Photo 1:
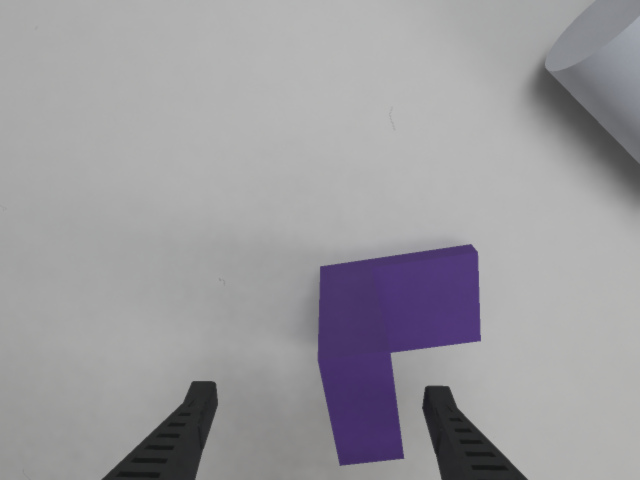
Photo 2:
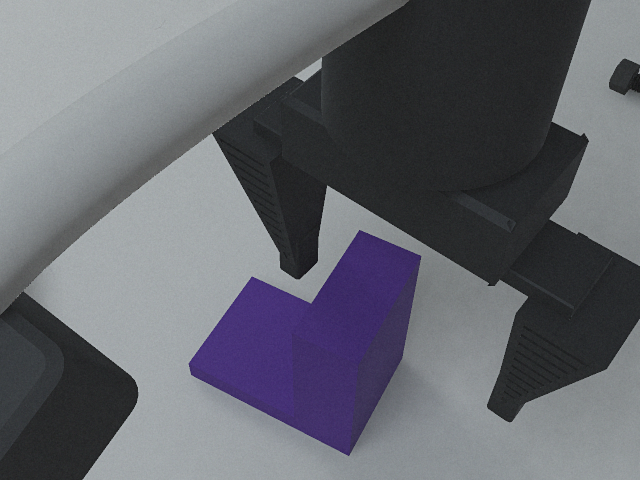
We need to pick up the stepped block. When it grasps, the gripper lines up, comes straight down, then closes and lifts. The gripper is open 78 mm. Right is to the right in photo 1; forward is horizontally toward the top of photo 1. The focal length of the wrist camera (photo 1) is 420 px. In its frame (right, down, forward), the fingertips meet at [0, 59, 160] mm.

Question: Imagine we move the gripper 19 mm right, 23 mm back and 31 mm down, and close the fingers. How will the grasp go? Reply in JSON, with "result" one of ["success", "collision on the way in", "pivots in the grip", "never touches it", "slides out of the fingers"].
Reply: {"result": "success"}

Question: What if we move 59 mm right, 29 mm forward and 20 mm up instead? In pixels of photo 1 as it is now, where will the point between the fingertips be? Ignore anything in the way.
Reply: [511, 368]

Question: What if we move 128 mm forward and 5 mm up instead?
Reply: [320, 12]

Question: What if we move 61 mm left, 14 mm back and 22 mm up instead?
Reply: [143, 471]

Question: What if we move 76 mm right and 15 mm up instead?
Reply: [541, 429]
